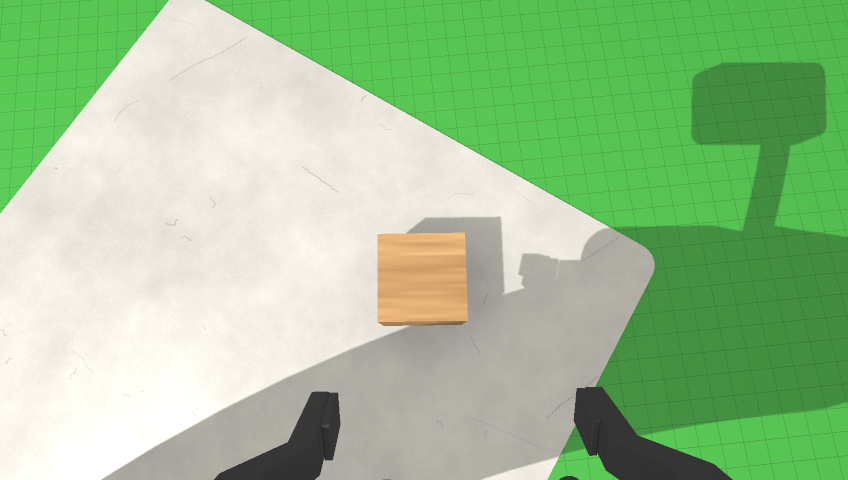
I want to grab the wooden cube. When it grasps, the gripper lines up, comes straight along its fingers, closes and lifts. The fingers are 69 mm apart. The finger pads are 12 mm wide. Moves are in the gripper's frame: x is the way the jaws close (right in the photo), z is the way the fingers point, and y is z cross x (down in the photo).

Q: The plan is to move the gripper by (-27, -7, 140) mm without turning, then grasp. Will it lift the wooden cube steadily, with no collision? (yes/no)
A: no

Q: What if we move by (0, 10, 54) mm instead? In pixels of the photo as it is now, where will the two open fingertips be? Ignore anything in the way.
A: (360, 344) and (533, 341)

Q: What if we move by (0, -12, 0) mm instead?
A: (336, 372) and (577, 367)

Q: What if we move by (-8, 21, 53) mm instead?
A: (340, 370) and (512, 367)
